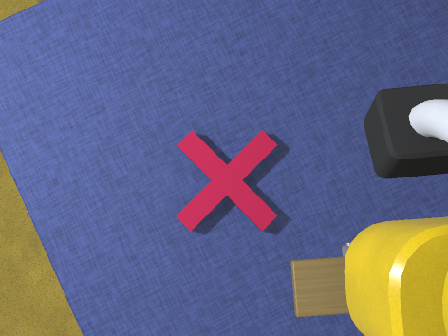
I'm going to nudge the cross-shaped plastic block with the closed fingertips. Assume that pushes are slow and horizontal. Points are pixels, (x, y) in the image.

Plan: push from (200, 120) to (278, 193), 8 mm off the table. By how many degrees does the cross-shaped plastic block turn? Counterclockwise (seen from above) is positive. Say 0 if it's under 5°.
-50
